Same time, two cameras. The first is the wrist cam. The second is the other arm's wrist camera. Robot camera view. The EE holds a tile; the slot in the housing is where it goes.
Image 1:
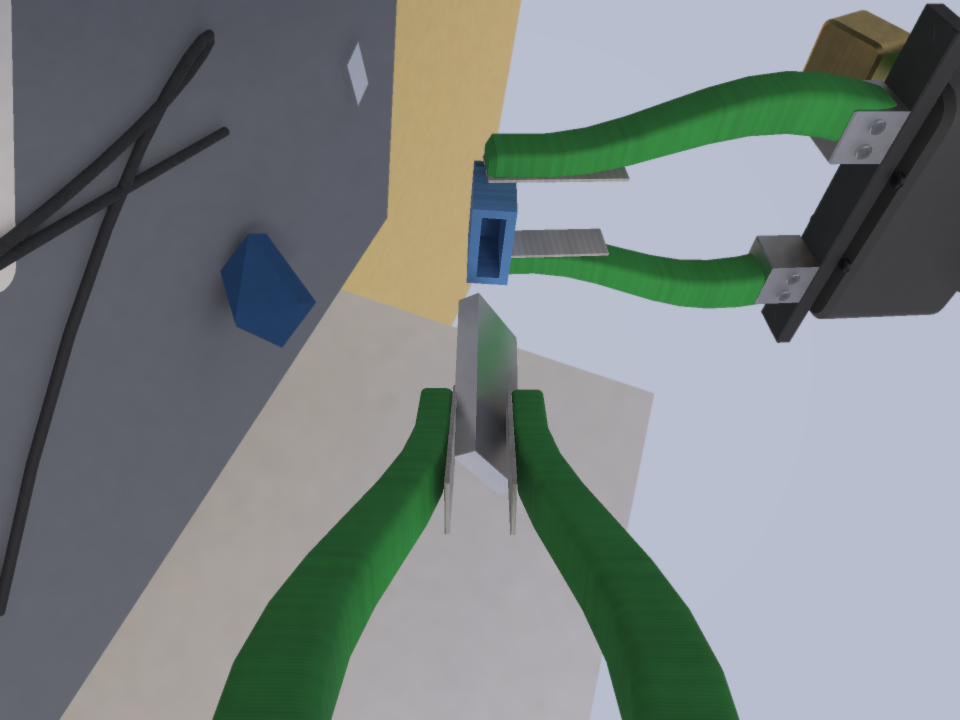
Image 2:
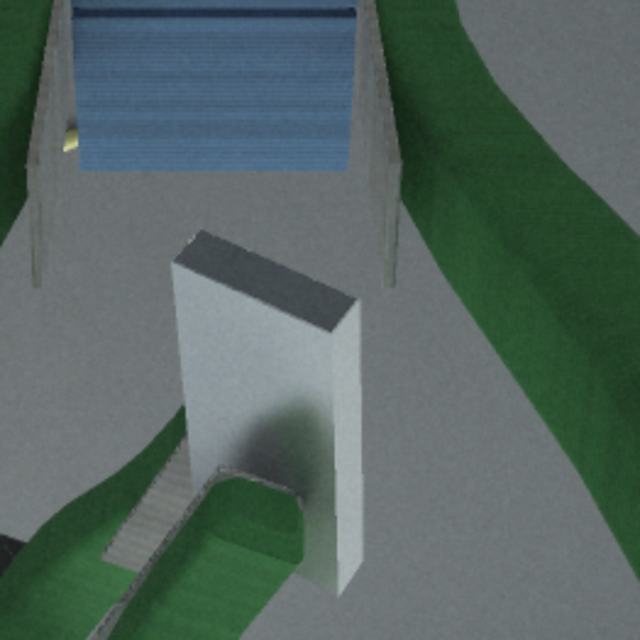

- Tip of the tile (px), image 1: (488, 319)
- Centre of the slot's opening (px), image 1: (490, 249)
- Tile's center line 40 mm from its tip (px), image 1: (487, 447)
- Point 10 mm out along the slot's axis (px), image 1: (490, 273)
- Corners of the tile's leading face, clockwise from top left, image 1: (458, 299), (478, 292), (516, 337), (497, 343)
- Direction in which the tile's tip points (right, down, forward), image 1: [0.01, -0.80, 0.60]
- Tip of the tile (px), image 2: (263, 279)
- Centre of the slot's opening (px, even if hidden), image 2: (214, 130)
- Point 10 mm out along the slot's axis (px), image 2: (214, 200)
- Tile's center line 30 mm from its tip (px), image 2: (273, 453)
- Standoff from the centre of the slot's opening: 22 mm
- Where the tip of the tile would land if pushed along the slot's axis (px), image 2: (267, 130)
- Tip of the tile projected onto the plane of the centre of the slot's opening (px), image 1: (488, 263)
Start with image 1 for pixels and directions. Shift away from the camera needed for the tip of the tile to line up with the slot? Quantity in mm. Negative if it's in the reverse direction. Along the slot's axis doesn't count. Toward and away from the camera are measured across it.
-6
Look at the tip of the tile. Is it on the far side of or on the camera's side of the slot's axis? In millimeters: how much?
Far side, 6 mm
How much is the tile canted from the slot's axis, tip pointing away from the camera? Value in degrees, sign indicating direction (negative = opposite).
-3
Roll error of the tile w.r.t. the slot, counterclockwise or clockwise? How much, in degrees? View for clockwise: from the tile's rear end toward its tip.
Counterclockwise, 34 degrees
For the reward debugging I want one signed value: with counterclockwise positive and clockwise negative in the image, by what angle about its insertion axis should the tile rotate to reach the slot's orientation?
-34°
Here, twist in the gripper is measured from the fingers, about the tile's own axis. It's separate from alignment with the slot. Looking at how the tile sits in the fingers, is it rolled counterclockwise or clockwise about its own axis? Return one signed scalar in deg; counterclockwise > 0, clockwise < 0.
+30
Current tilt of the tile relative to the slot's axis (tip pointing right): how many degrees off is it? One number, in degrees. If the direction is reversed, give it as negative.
0
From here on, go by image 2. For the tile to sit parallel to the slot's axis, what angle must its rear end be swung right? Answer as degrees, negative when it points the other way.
-3
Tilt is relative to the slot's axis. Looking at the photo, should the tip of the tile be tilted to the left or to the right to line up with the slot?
To the right.
